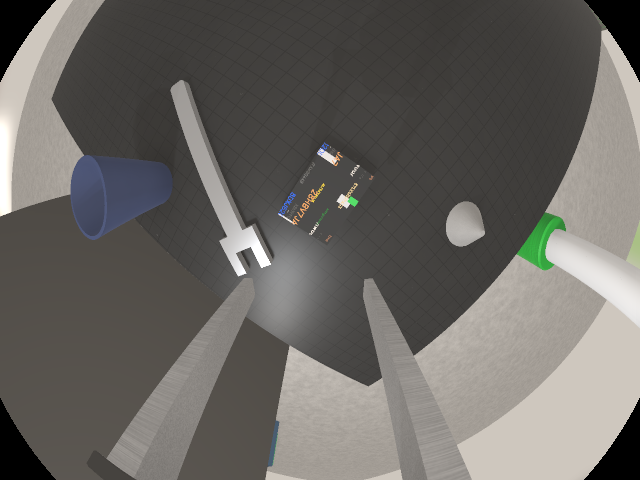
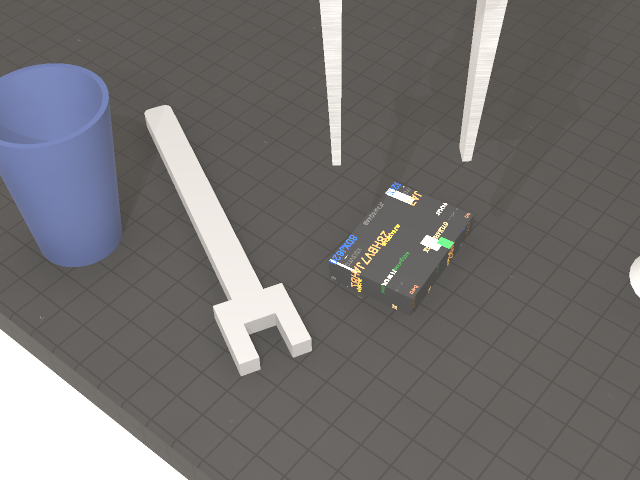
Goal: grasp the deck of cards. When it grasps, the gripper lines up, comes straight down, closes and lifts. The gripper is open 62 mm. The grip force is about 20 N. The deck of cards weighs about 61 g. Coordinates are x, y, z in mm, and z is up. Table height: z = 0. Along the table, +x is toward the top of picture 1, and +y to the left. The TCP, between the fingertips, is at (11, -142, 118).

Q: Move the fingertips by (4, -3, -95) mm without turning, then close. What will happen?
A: The fingers miss it, and close on air.

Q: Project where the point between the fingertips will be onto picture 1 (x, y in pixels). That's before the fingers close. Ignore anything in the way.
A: (318, 232)

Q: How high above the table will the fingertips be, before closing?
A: 23 mm

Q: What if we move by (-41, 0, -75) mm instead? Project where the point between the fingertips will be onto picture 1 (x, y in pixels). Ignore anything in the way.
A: (314, 285)

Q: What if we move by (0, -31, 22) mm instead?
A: (369, 311)

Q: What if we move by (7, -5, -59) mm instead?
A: (318, 241)

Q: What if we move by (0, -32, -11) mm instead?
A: (362, 278)
